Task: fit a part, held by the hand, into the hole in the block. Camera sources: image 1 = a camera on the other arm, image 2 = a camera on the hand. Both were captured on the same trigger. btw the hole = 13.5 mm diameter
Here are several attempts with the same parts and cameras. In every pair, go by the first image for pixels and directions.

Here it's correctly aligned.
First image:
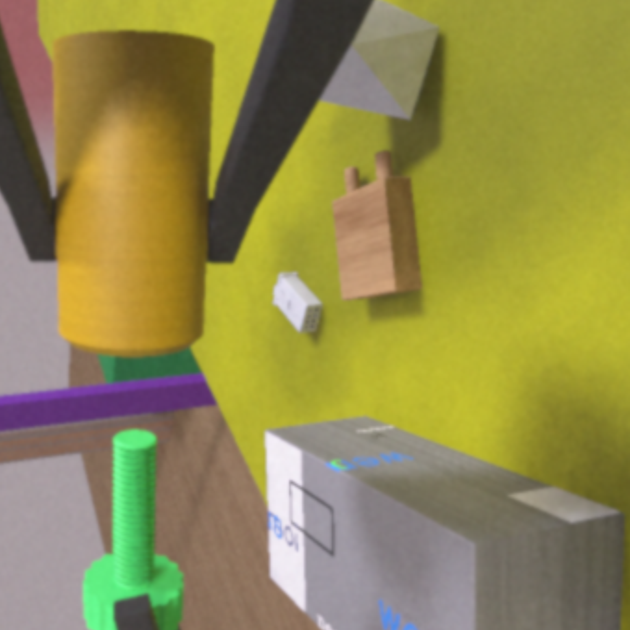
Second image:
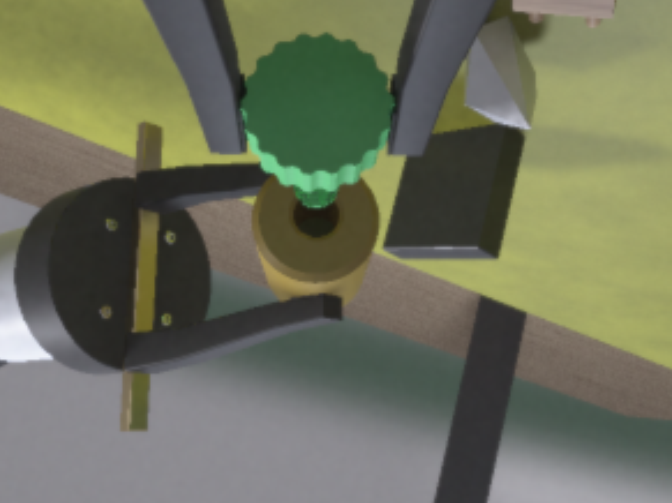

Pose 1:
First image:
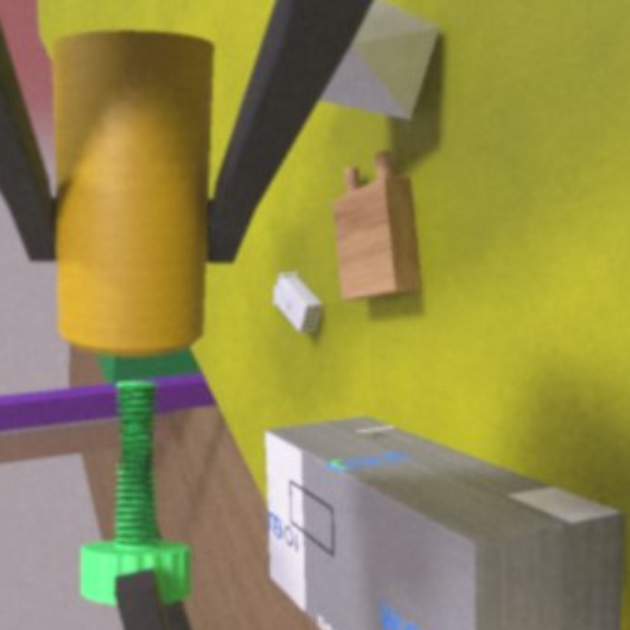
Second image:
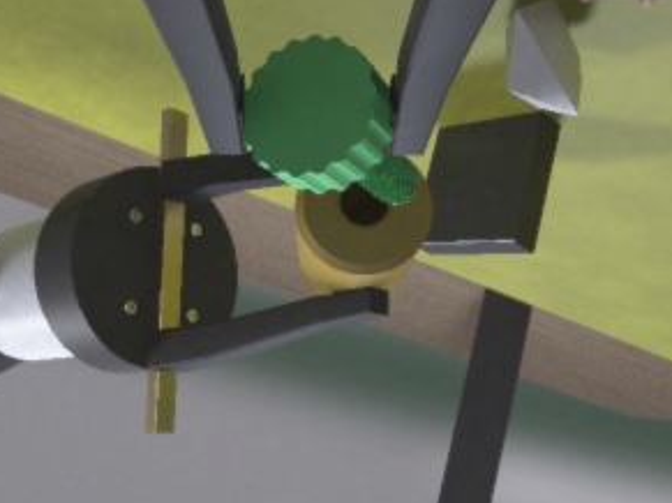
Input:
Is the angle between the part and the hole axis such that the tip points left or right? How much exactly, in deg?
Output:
0 degrees

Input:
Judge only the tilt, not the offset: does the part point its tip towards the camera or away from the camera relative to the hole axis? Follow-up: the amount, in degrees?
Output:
away, 24 degrees

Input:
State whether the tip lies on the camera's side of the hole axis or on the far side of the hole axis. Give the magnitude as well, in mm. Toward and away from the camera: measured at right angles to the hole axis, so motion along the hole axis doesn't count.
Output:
far side, 7.2 mm
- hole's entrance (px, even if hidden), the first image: (136, 338)
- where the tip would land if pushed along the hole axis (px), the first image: (137, 331)
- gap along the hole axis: 14.8 mm
